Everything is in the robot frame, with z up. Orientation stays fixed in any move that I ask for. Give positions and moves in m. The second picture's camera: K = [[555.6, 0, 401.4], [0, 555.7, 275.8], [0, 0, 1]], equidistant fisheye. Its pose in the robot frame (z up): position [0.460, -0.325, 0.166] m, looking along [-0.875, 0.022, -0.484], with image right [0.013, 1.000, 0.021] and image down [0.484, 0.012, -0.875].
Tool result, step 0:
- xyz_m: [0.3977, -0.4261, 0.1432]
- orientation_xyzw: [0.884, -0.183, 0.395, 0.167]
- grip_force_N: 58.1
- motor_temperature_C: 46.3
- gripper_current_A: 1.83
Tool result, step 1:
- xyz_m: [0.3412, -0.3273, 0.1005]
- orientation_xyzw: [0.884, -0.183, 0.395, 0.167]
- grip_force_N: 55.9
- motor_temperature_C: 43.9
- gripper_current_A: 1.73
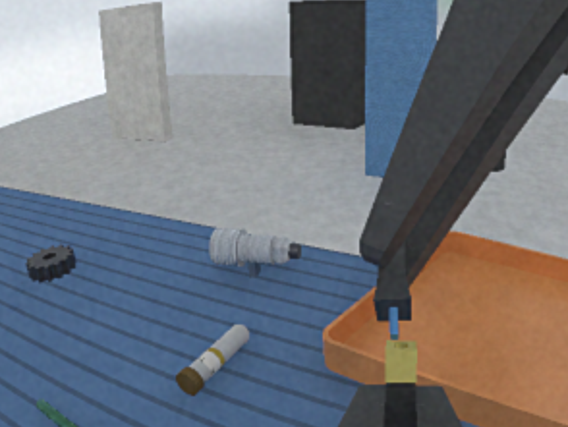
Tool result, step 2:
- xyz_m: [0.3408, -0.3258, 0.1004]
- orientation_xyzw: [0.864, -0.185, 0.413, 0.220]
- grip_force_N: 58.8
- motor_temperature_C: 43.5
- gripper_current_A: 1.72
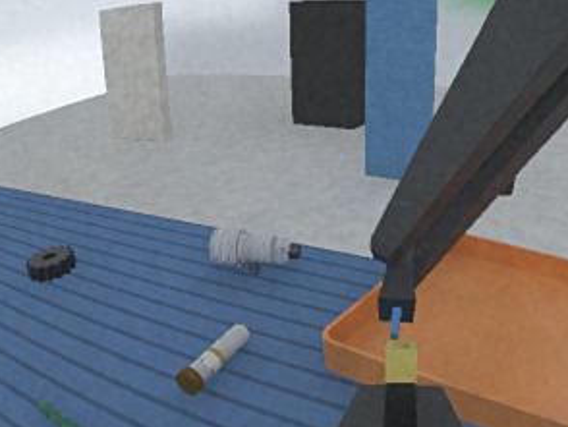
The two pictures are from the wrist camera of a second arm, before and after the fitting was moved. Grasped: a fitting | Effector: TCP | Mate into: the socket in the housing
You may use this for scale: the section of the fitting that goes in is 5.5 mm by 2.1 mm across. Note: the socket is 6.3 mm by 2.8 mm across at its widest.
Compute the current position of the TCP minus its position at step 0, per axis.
[-0.0569, 0.1003, -0.0428]
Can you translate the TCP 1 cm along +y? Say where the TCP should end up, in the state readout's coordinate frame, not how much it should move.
[0.3408, -0.3158, 0.1004]
